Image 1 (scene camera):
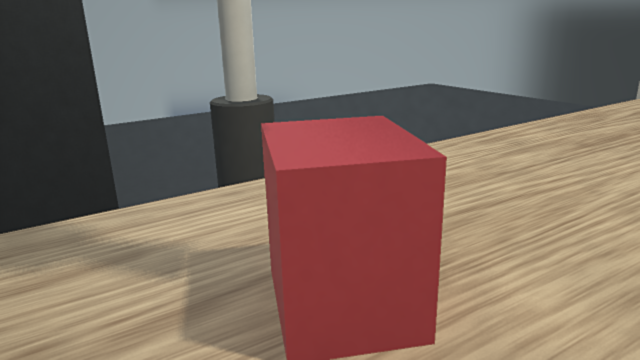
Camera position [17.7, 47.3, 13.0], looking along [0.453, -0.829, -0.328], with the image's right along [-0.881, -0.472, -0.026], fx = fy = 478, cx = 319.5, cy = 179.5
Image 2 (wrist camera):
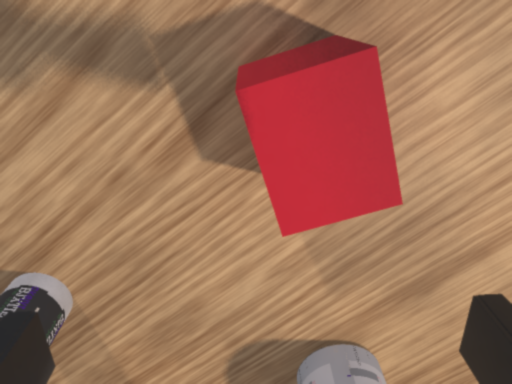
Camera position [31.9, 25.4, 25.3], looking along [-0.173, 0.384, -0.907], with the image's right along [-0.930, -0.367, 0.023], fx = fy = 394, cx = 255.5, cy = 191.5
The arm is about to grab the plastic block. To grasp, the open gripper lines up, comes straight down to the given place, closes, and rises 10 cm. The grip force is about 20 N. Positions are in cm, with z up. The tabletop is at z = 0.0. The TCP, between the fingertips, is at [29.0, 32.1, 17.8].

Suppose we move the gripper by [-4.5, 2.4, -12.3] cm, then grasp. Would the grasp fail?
Yes.

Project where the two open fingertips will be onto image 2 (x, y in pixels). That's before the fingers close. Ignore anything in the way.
[218, 226] and [399, 219]

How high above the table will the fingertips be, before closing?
5.5 cm

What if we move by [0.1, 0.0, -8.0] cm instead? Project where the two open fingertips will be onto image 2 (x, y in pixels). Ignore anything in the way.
[128, 197] and [369, 189]

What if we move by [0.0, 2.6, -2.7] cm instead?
[71, 333] and [380, 322]
